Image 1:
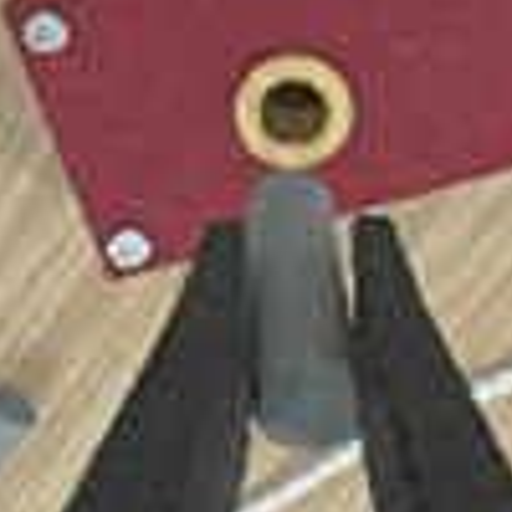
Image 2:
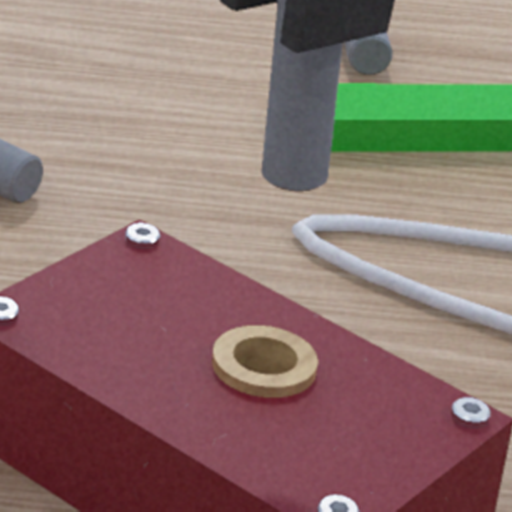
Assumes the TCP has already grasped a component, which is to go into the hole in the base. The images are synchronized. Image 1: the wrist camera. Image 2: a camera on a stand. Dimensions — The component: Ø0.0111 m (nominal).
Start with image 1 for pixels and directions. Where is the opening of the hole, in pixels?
(293, 113)
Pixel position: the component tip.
(290, 205)
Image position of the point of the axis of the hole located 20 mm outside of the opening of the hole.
(292, 159)
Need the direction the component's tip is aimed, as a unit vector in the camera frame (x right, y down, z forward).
[-0.05, -0.35, 0.94]
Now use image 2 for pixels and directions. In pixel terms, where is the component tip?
(294, 177)
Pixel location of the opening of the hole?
(265, 355)
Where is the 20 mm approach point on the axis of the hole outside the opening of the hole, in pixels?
(279, 257)
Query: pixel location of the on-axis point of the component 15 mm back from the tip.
(302, 96)
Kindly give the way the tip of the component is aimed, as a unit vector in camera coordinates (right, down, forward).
[-0.07, 0.92, 0.40]
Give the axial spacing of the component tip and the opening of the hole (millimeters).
35.6
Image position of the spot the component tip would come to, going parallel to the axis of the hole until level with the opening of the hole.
(268, 354)
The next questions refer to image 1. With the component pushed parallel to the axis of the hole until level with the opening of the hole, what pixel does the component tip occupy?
(293, 117)
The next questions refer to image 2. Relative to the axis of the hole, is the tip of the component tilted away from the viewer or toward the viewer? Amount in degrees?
2 degrees toward
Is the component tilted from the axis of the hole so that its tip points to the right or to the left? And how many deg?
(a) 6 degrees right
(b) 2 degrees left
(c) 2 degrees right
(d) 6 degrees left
c
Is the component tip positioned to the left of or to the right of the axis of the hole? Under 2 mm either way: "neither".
neither
